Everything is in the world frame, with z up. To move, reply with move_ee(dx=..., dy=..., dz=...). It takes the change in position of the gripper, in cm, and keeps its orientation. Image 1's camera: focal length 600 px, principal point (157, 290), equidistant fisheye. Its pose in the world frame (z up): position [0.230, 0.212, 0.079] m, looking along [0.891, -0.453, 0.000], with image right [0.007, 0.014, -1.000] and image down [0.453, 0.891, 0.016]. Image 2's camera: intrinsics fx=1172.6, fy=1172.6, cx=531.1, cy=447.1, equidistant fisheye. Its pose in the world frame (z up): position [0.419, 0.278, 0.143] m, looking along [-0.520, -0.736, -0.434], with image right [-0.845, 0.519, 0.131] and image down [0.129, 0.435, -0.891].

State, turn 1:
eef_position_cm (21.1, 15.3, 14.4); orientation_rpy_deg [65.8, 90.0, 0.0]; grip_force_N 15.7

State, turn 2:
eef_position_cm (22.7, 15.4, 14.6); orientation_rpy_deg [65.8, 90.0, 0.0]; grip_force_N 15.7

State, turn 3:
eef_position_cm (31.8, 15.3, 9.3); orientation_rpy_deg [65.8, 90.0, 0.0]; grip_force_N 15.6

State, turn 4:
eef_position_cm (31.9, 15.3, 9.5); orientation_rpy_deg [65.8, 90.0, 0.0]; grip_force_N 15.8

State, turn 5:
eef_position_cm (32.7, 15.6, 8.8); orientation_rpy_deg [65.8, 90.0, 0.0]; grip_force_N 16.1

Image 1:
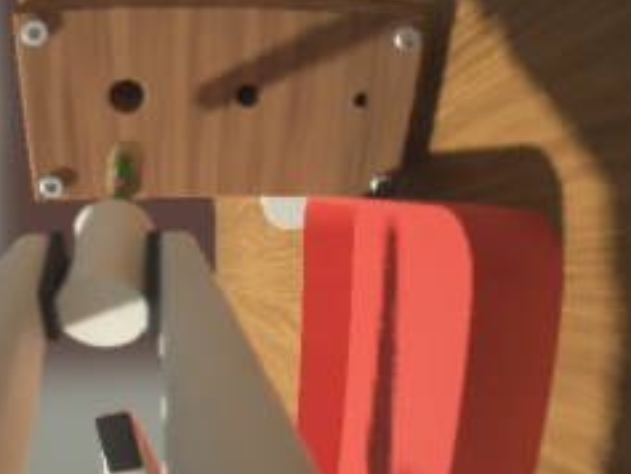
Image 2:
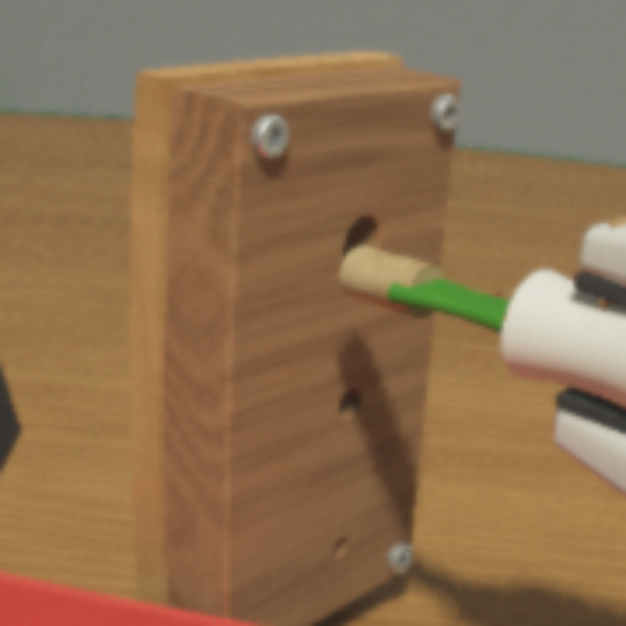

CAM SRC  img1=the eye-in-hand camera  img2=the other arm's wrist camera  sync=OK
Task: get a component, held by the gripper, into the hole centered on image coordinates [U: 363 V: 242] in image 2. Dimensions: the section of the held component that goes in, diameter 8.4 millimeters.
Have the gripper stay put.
move_ee(dx=0.0, dy=0.0, dz=0.0)
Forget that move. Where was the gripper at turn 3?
(31.8, 15.3, 9.3)
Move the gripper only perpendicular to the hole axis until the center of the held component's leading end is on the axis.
move_ee(dx=-1.1, dy=-0.5, dz=0.0)
